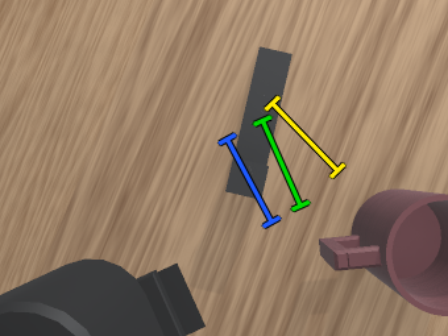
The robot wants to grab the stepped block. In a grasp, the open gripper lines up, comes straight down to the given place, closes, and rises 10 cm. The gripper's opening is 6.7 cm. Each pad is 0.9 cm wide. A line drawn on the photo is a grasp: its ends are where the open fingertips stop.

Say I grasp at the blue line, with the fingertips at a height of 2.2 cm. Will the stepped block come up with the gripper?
Yes
